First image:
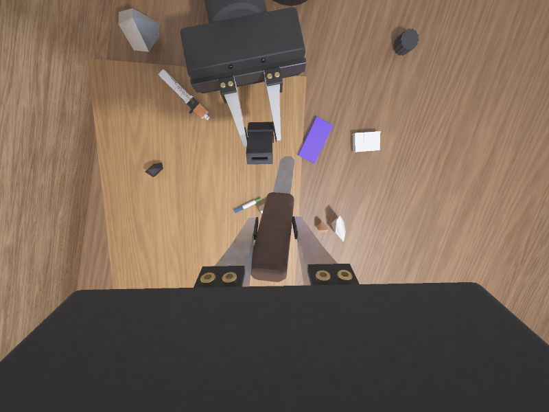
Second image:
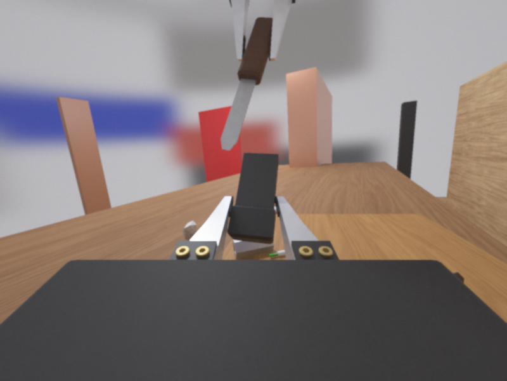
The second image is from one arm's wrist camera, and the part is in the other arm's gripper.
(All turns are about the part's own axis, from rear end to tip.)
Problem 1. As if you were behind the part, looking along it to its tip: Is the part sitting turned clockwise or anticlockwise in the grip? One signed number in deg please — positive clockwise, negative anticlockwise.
0.5
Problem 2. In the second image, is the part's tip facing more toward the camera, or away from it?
toward
